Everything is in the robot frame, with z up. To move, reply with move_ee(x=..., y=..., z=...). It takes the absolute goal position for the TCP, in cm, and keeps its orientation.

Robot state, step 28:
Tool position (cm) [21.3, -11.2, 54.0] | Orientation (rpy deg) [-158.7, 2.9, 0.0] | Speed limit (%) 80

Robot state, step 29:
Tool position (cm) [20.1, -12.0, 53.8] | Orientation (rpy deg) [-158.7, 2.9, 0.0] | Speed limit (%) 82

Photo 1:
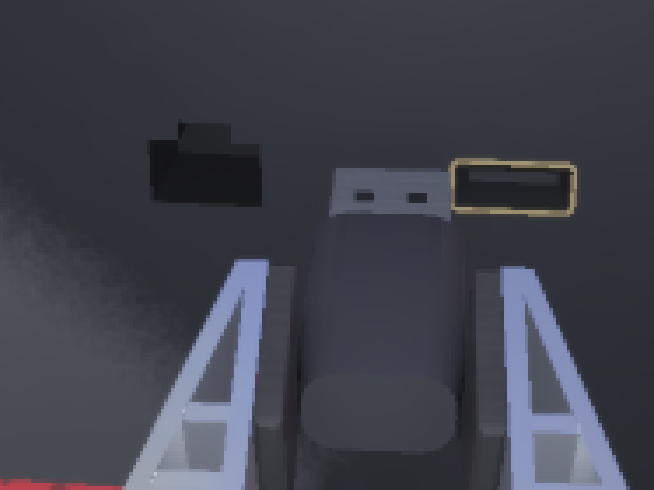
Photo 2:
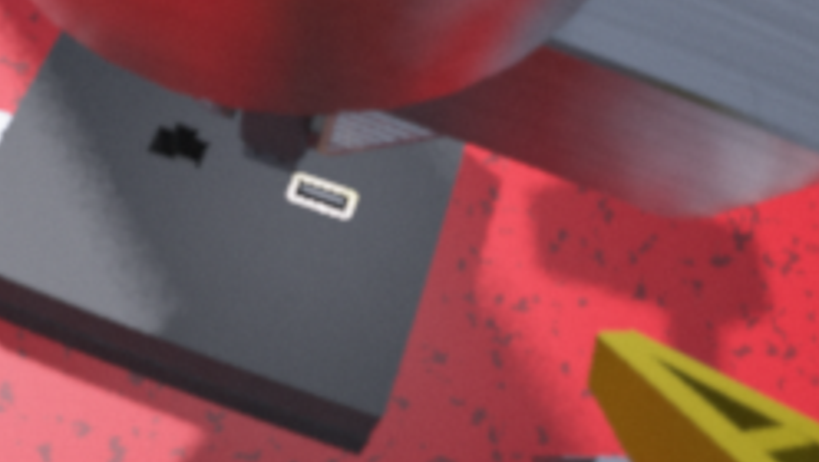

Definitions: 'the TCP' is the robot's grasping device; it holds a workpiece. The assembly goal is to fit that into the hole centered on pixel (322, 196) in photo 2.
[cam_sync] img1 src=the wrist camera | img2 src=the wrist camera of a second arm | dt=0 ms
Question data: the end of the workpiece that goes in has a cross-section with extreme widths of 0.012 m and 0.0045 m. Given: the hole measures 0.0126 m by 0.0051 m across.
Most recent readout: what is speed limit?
82%

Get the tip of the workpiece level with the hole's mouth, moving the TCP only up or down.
move_ee(x=20.1, y=-12.0, z=53.2)

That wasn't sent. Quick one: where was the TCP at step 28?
[21.3, -11.2, 54.0]
